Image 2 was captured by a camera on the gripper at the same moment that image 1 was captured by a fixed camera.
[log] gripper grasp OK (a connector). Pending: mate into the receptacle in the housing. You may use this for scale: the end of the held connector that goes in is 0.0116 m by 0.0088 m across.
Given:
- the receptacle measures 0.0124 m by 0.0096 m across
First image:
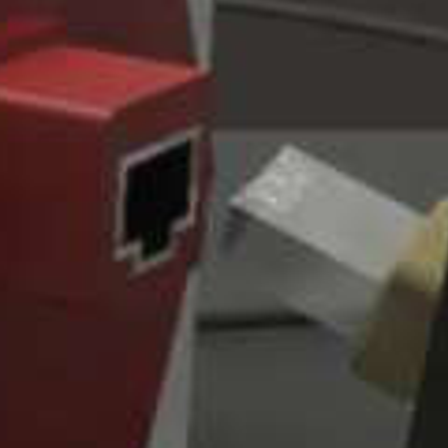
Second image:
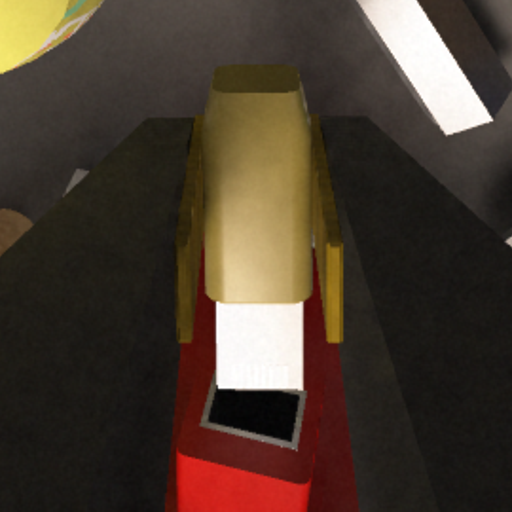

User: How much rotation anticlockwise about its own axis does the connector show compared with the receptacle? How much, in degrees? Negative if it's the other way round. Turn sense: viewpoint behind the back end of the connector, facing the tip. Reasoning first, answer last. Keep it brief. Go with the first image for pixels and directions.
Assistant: Across its tip, its midline runs from [234, 242] to [263, 162]
Matched to the receptacle, that would run from [230, 245] to [267, 159]
So it's rolled about 11° anticlockwise
Answer: 11

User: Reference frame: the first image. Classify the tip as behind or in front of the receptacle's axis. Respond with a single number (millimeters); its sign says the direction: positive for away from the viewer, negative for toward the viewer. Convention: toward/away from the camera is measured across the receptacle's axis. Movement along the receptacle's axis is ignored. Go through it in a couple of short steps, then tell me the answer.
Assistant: The first image: tip at [248, 203], receptacle at [157, 192]
The second image: tip at [259, 375], receptacle at [254, 408]
Let g be the gap along the axis, d the offset away from the first image's camera, and s the offset downward in the first image
s ≈ -0.7 mm
In the first image it looks 8.0 mm out along the axis: 0.89 g + 0.46 d = 8.0
In the second image it looks 0.5 mm across the axis (right is positive): -0.9 d + 0.44 s = 0.5
Solving: g = 9.5 mm, d = -0.9 mm
Answer: -0.9

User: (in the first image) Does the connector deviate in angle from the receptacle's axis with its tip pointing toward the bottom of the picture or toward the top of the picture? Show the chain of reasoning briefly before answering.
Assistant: Tip at [248, 203]
10 mm back along its center line: [347, 255]
If it were straight, that would be at [351, 223]
The difference has a component of 32.3 px toward the bottom of the picture
At about 11.77 px/mm, that's 32.3 / 11.77 = 2.7 mm
Its back end leans asin(2.7 / 10) = 16° that way, so its tip points toward the top of the picture
Answer: up

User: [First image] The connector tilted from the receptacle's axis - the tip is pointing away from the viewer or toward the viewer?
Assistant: toward
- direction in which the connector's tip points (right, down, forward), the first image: [-0.85, -0.50, 0.19]
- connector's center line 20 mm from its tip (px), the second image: [258, 243]
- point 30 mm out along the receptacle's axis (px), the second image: [263, 270]
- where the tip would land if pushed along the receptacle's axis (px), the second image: [256, 415]
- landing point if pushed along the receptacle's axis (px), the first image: [155, 184]
